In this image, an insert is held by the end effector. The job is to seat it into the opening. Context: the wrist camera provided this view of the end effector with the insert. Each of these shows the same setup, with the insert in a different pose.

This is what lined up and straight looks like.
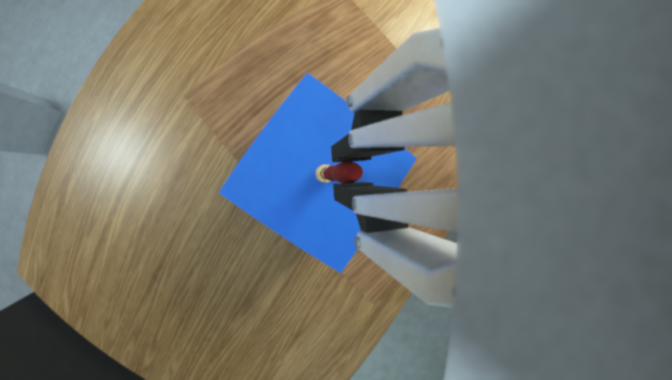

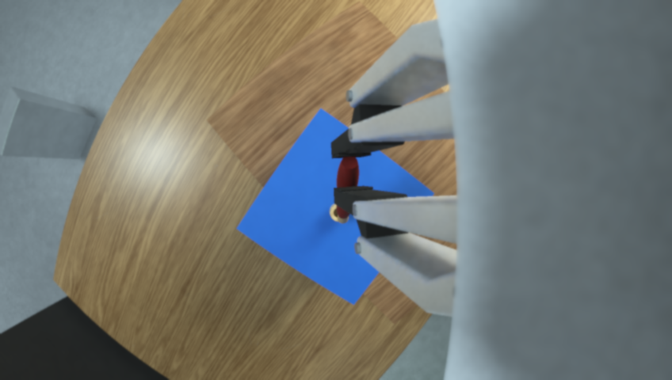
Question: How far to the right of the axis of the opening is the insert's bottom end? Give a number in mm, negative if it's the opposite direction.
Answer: 1.8
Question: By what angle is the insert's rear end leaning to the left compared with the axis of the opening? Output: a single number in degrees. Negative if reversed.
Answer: 3
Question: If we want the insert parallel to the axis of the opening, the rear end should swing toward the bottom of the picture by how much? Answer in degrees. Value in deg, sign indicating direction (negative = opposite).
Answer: 31
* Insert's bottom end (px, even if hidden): (342, 218)
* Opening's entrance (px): (339, 213)
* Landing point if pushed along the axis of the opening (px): (341, 216)
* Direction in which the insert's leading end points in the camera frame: [-0.02, 0.47, 0.88]
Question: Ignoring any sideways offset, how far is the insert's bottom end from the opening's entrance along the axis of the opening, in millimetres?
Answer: Can't tell exactly when looking along the axis: about 0 to 15 mm. A look from the side would settle it.

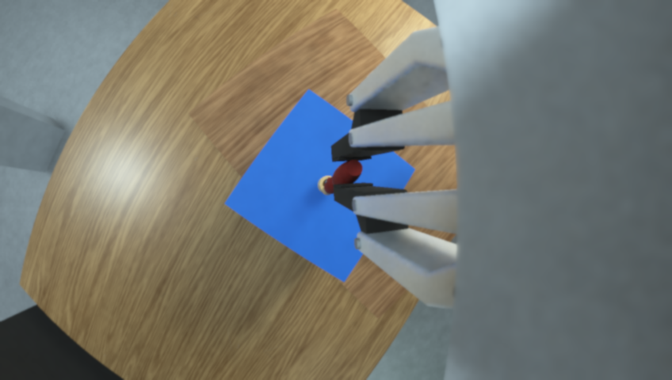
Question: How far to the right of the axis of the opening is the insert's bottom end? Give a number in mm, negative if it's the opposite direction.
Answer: -2.5
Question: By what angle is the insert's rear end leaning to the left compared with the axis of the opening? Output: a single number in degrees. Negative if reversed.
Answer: 0
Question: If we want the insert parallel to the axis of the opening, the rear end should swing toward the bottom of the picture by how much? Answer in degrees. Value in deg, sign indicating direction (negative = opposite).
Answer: 6
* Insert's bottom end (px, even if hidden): (327, 190)
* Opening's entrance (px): (328, 184)
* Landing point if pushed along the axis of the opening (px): (325, 190)
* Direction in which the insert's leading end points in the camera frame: [-0.21, 0.15, 0.97]
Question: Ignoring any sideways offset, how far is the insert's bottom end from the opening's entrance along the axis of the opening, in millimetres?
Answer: Can't tell exactly when looking along the axis: about 0 to 16 mm. A look from the side would settle it.

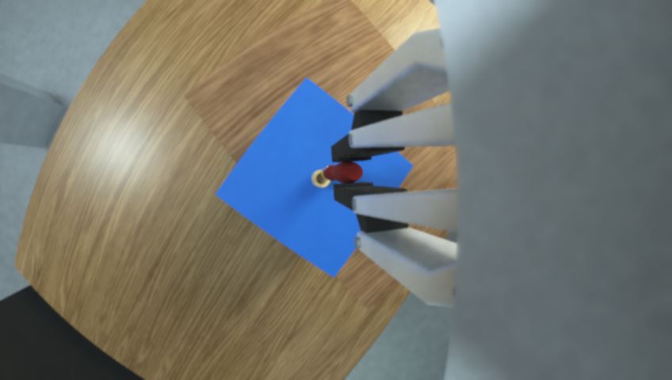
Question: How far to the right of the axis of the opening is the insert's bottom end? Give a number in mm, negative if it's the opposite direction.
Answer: 2.9
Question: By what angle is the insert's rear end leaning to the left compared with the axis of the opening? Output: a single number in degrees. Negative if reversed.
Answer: 0
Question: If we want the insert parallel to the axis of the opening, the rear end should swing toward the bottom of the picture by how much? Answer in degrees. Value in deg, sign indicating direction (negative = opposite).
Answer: 0
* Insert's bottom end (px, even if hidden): (326, 173)
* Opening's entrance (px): (322, 178)
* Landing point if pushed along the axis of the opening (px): (325, 173)
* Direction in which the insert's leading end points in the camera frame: [-0.22, -0.05, 0.97]
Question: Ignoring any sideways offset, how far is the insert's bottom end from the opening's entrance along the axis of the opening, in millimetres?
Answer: Can't tell exactly when looking along the axis: about 0 to 9 mm. A look from the side would settle it.

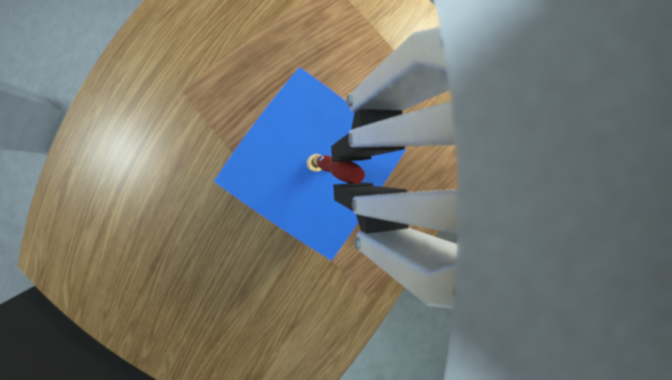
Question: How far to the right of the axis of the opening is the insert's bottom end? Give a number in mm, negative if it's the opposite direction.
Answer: -0.2
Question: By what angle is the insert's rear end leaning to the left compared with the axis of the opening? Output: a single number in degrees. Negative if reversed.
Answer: -6
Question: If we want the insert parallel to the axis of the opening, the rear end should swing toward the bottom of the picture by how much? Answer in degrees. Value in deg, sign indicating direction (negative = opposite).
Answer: -9
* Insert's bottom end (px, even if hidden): (318, 160)
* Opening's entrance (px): (316, 162)
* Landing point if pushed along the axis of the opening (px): (316, 160)
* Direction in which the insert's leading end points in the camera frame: [-0.31, -0.20, 0.93]
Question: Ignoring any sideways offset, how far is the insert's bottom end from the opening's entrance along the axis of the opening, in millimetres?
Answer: Can't tell exactly when looking along the axis: about 0 to 18 mm. A look from the side would settle it.

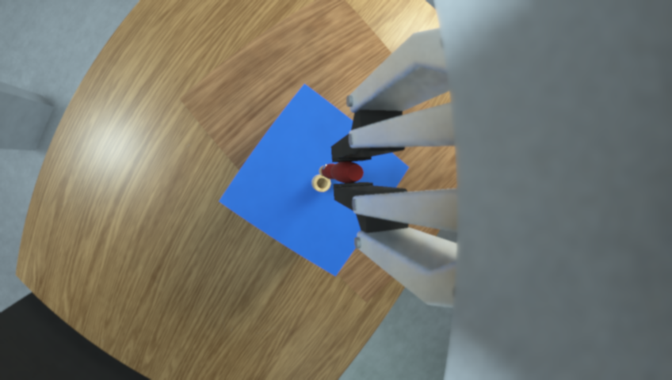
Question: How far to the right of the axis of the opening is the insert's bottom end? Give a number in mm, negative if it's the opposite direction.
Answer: -0.6
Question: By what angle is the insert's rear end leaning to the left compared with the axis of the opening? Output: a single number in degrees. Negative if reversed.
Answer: 0
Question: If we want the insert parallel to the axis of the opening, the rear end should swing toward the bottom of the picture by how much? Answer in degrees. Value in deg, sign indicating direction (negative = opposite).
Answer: 0
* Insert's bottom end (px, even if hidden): (324, 171)
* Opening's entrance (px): (322, 183)
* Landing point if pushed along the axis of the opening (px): (321, 170)
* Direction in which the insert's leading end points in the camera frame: [-0.25, -0.07, 0.97]
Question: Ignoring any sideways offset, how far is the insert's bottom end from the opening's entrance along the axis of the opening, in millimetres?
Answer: Can't tell exactly when looking along the axis: about 0 to 17 mm. A look from the side would settle it.
